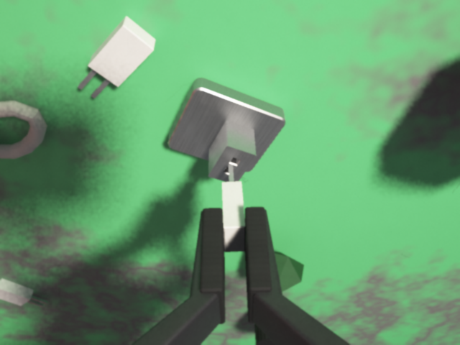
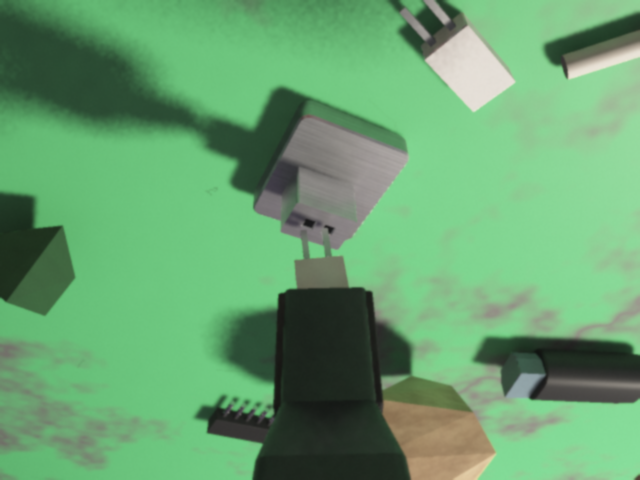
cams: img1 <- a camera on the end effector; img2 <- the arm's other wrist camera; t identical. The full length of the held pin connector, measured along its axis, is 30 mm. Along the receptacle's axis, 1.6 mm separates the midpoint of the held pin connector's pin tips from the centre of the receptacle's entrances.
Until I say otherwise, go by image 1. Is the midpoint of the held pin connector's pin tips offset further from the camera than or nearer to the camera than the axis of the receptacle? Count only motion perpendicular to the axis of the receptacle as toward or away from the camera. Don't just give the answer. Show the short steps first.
Image 1: tip at (230, 172), receptacle at (231, 166)
Image 2: tip at (314, 231), receptacle at (318, 227)
Let g be the gap along the axis, d the offset away from image 1's camera, and s the offset to the right in image 1
s ≈ -0.3 mm
In image 1 it looks 1.9 mm out along the axis: 0.71 g + 0.7 d = 1.9
In image 2 it looks -1.1 mm across the axis (right is positive): -1.0 d = -1.1
Solving: g = 1.6 mm, d = 1.1 mm
Answer: Further

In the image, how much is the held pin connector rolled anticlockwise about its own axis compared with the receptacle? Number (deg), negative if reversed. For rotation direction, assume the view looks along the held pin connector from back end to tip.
27

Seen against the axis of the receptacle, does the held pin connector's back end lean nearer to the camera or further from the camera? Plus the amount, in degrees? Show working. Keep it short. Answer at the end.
If it were straight, the held pin connector would be seen about 46° from end-on
It's seen about 41° from end-on
Its back end leans 46 - 41 = 5° nearer to the camera, so its tip points further from the camera
Answer: Nearer, 5 deg
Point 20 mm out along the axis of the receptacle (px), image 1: (232, 212)
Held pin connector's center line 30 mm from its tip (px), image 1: (234, 240)
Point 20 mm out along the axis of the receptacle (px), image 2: (319, 291)
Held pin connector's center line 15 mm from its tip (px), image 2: (320, 279)
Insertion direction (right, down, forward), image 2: [-0.01, -0.72, 0.69]
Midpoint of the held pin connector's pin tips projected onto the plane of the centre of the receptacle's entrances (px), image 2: (313, 226)
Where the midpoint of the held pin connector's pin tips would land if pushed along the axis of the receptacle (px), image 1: (230, 168)
